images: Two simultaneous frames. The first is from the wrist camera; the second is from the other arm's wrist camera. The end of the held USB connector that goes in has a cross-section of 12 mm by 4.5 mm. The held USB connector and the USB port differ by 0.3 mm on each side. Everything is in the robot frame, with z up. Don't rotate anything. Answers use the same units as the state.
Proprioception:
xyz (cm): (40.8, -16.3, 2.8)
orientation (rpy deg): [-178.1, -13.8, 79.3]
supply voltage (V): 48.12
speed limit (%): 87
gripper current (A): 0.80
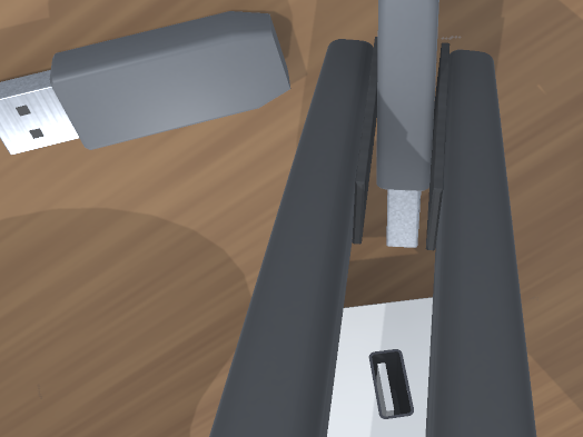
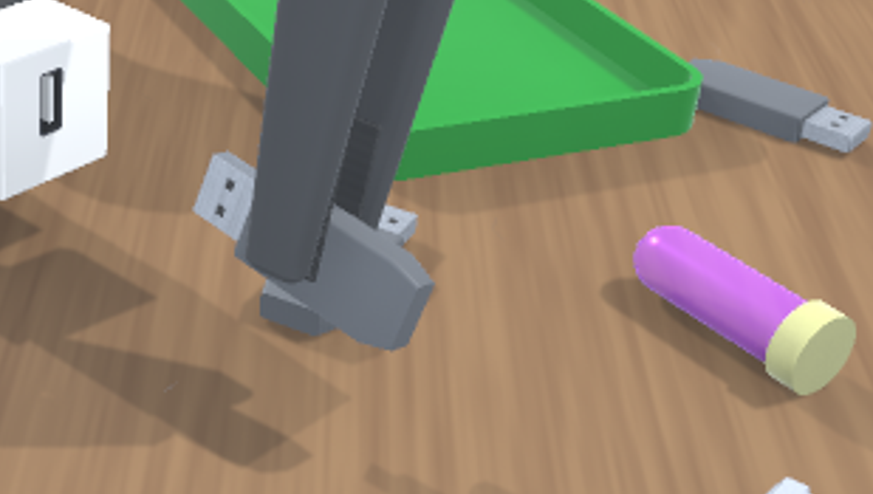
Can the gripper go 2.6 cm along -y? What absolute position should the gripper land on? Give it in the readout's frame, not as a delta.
(40.8, -18.9, 2.8)
